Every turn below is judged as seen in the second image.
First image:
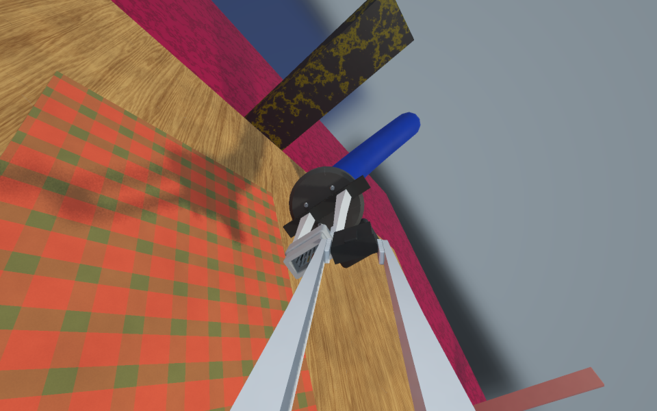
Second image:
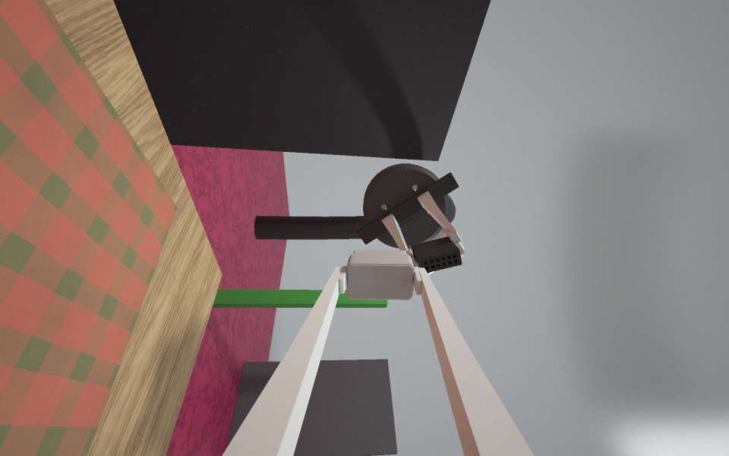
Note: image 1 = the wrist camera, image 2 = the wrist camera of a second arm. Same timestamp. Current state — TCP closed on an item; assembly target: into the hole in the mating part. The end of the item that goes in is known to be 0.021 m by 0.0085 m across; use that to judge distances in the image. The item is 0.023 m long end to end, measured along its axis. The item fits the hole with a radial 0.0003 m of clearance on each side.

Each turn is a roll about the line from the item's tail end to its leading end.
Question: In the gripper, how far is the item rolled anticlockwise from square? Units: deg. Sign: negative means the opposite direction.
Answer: -19

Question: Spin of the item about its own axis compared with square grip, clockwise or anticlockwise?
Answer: clockwise
